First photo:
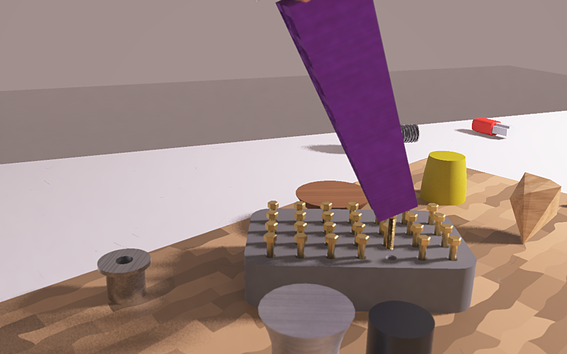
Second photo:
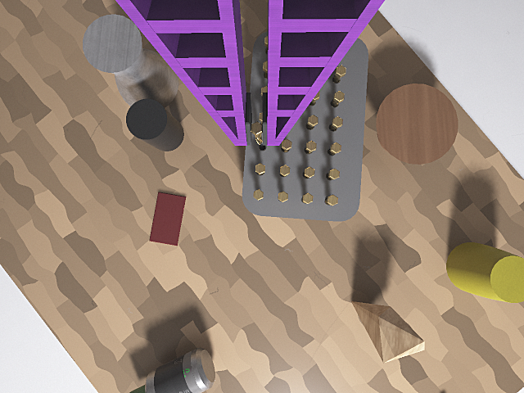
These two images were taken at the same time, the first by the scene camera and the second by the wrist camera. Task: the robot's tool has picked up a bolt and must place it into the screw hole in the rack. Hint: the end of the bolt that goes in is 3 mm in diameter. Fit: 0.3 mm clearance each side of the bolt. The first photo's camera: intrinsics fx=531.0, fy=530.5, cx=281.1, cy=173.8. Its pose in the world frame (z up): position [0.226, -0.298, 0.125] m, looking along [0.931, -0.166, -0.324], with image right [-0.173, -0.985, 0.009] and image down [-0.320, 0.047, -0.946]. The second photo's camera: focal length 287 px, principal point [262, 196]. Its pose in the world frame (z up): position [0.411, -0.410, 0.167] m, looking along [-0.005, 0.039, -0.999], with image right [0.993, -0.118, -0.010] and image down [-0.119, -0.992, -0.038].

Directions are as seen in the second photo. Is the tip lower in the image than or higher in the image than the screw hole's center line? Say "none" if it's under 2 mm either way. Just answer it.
none
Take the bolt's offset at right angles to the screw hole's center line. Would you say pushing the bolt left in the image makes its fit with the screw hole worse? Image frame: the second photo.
Yes
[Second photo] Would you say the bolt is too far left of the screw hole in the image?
Yes
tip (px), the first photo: [389, 248]
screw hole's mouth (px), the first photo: [391, 257]
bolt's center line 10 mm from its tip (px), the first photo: [391, 226]
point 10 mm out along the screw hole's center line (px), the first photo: [393, 235]
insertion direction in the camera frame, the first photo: [-0.01, 0.95, 0.32]
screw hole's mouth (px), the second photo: [262, 146]
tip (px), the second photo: [259, 141]
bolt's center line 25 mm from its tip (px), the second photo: [256, 128]
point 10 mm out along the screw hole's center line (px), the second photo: [262, 142]
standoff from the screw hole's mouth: 5.1 mm
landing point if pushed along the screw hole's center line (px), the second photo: [259, 143]
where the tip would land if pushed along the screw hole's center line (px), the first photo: [388, 259]
